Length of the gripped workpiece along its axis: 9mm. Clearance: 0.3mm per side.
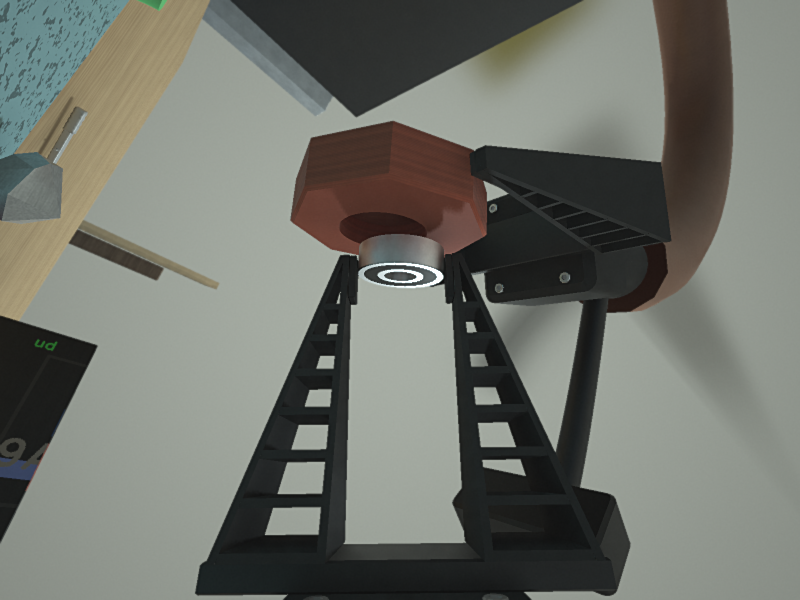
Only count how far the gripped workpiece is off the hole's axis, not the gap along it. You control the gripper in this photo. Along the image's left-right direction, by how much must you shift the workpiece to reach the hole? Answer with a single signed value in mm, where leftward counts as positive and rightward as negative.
+6.6 mm
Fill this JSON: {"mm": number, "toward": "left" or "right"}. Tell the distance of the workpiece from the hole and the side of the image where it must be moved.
{"mm": 6.6, "toward": "left"}
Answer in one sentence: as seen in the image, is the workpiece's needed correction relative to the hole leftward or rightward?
Its needed correction is leftward.
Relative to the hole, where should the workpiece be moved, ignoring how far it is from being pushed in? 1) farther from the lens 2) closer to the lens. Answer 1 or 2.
2
